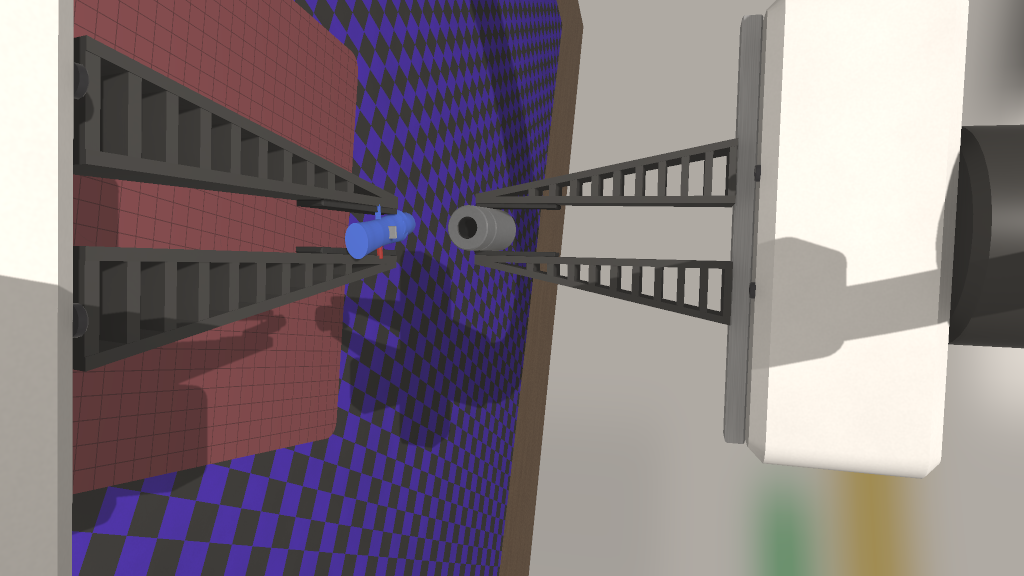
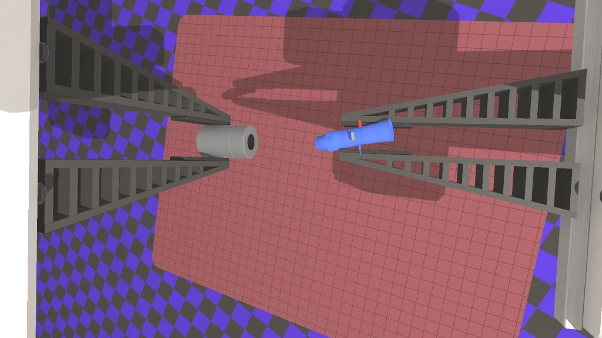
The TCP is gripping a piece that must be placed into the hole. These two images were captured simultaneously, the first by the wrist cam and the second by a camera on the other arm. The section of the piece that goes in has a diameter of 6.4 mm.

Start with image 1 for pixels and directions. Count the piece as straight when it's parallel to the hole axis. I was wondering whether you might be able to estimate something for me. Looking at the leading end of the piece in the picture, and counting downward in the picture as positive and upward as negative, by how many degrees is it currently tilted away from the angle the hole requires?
-9°
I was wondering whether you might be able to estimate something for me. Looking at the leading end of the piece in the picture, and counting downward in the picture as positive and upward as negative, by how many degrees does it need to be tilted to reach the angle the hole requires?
+9°
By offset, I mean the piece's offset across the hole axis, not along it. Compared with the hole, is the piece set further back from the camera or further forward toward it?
Further back
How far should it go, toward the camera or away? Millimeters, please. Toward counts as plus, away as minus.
+4.9 mm
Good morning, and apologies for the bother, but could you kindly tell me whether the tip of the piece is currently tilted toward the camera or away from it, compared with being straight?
Away
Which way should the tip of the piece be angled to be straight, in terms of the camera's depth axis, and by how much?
Toward the camera, 12°
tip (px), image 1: (405, 223)
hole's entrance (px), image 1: (467, 227)
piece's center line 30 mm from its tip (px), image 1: (359, 239)
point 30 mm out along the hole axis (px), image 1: (418, 223)
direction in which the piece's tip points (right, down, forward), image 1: [0.21, -0.22, 0.95]
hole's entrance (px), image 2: (251, 142)
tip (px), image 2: (318, 143)
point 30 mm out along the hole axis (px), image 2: (316, 143)
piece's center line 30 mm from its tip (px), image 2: (386, 131)
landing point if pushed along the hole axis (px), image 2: (255, 142)
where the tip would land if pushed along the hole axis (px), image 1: (453, 227)
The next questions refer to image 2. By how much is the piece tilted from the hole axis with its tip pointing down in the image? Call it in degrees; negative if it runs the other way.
11
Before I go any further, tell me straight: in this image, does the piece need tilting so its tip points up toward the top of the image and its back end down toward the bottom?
Yes
